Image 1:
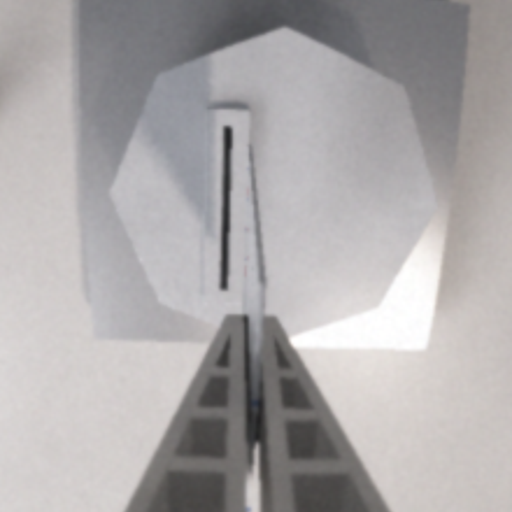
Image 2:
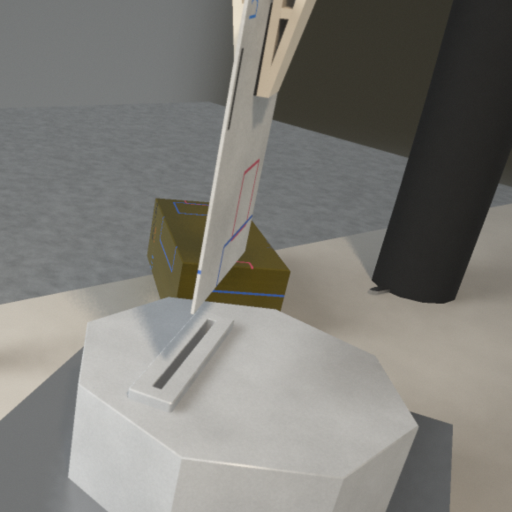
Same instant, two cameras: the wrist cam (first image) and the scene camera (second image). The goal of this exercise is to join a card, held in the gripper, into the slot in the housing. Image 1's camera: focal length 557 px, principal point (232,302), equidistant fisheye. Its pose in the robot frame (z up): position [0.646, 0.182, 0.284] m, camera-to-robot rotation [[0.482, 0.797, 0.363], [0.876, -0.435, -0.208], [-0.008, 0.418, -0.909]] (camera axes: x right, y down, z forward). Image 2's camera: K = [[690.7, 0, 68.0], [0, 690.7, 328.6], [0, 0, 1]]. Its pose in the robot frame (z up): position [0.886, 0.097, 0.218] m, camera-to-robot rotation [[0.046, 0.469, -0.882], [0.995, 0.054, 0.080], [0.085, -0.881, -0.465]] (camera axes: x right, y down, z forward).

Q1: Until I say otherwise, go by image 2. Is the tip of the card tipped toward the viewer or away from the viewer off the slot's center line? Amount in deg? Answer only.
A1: 2.5° away
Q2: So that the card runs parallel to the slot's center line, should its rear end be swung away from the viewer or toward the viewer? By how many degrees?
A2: 2.5° away
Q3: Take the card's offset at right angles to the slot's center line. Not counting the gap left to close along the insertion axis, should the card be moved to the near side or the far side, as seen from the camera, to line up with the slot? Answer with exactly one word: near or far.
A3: far
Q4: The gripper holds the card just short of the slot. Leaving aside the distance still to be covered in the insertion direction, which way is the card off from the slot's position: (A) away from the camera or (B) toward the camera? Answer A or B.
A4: B
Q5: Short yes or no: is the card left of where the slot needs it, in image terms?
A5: No
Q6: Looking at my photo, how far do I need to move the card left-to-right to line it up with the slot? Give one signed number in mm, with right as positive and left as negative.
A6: -6 mm
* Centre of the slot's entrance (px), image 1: (225,211)
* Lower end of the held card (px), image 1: (246,238)
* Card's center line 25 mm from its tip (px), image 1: (247,275)
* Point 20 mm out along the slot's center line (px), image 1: (224,229)
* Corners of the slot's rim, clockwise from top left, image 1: (223,126), (232,126), (228,289), (219,289)
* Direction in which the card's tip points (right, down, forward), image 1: [0.01, -0.46, 0.89]
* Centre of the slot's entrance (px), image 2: (187,350)
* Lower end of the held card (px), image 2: (220,279)
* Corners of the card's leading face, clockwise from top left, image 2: (241,252), (243,253), (195,312), (192,312)
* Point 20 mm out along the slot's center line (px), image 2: (197,296)
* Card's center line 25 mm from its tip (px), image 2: (234,203)
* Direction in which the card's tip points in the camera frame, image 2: [-0.06, 0.86, 0.50]
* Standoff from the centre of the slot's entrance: 28 mm
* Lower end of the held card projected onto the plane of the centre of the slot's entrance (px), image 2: (204,356)
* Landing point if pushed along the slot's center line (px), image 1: (244,212)
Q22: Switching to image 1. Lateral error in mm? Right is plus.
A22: 6 mm
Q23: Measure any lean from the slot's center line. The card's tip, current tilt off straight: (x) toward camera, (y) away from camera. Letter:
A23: x
